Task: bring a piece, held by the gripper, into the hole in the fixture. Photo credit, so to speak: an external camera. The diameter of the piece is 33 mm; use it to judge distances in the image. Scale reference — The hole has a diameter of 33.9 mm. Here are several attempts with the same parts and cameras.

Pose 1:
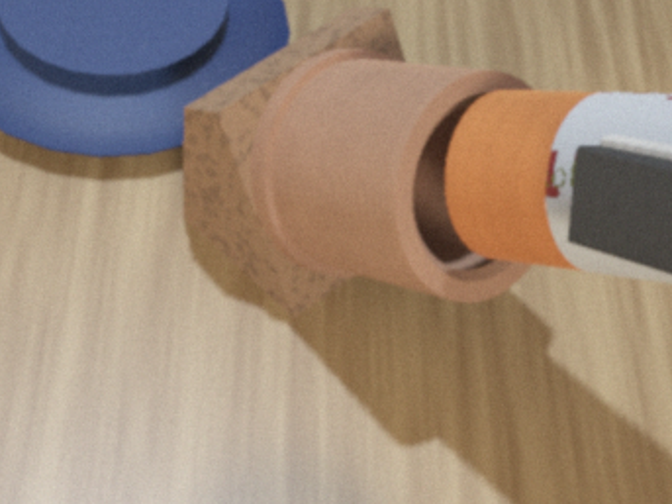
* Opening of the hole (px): (482, 187)

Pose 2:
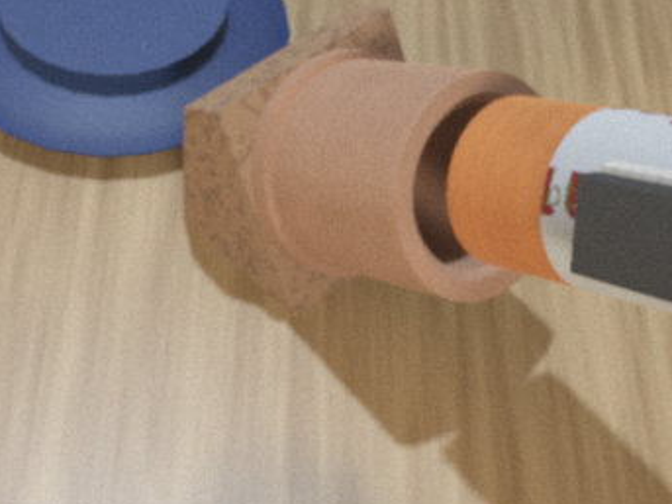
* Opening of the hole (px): (482, 187)

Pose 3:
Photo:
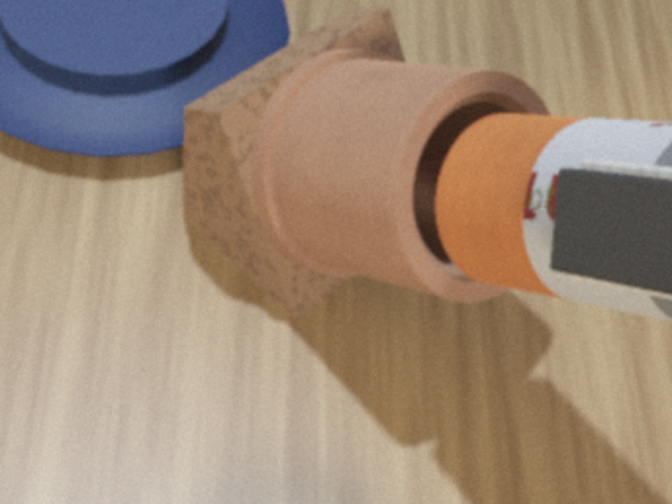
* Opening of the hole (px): (482, 187)

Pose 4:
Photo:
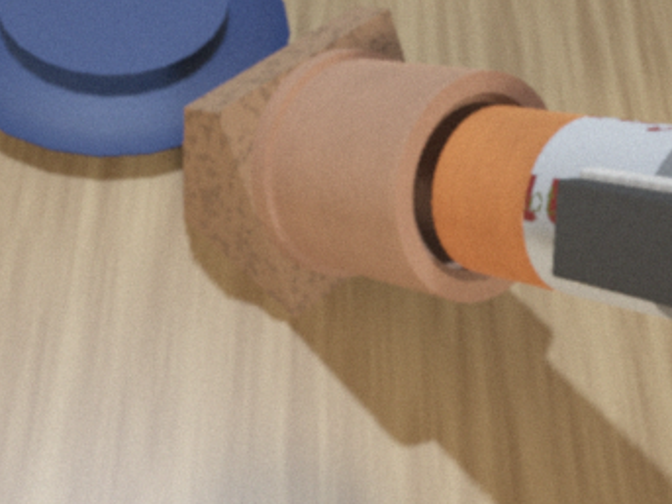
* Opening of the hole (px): (482, 187)

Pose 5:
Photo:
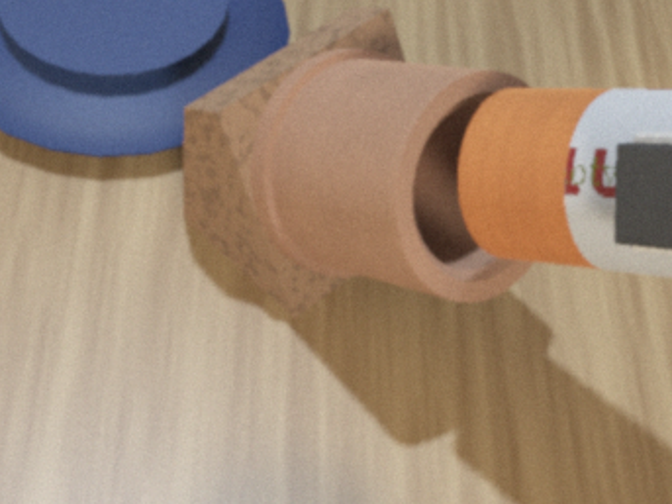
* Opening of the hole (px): (482, 187)

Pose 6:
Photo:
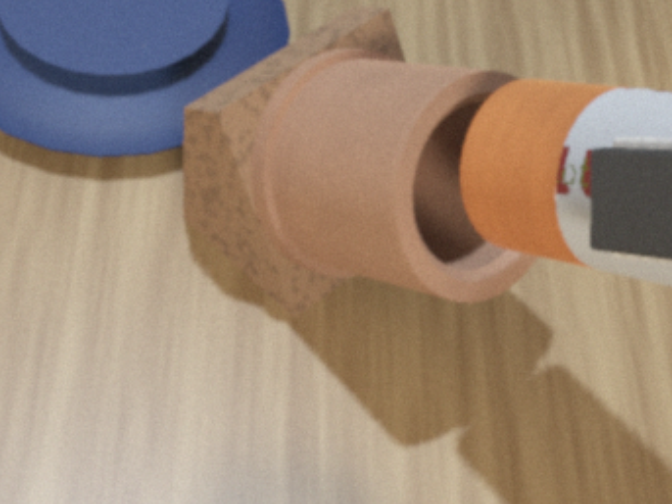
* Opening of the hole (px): (482, 187)

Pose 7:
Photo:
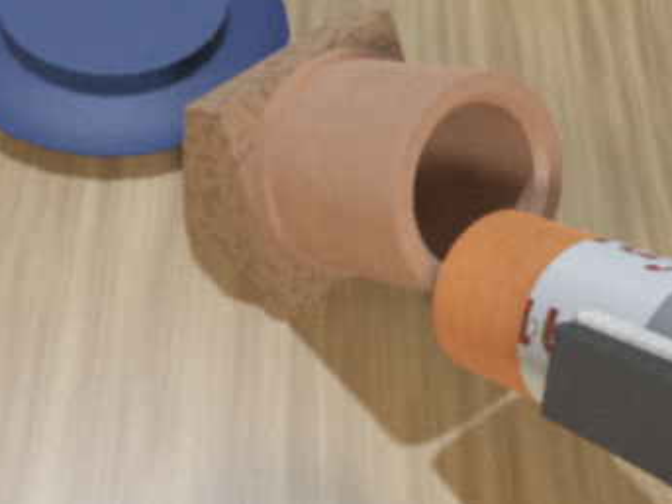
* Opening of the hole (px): (482, 187)

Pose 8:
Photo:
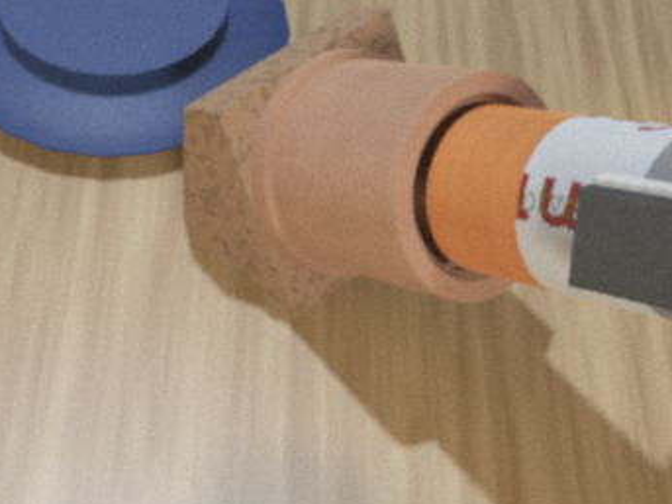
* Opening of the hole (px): (482, 187)
